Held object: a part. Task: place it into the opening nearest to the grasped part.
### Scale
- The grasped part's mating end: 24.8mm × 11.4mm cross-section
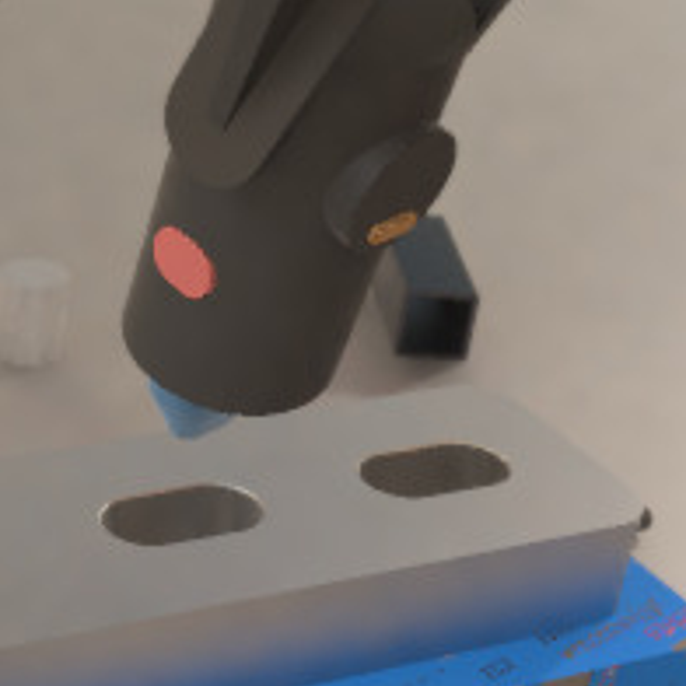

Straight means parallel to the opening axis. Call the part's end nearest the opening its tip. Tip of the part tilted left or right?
Left

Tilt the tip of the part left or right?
Right

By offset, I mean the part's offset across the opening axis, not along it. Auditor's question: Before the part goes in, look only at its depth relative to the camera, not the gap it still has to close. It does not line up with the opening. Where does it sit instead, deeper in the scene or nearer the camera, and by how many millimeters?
Nearer the camera, 13 mm

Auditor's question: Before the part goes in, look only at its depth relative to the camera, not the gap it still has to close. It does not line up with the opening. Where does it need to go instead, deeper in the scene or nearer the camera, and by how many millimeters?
Deeper in the scene, 13 mm

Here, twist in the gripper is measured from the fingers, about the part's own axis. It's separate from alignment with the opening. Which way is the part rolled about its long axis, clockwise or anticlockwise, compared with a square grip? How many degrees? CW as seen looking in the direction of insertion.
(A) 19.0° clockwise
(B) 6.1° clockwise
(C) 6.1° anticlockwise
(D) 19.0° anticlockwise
B

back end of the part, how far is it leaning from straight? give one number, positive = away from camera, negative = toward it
-14.4°

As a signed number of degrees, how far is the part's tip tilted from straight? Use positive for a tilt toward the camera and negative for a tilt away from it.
-14.4°

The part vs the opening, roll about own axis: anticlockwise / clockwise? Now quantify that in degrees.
17.7° anticlockwise

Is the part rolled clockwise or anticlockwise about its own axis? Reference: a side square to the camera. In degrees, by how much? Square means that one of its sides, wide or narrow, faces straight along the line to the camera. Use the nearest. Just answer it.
34.3° clockwise
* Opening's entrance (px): (183, 513)
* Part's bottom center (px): (201, 418)
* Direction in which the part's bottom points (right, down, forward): [-0.15, 0.69, 0.71]
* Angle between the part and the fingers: 13.3°
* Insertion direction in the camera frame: [-0.04, 0.86, 0.50]
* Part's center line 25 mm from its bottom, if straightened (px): (220, 269)
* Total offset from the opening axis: 1.3 cm
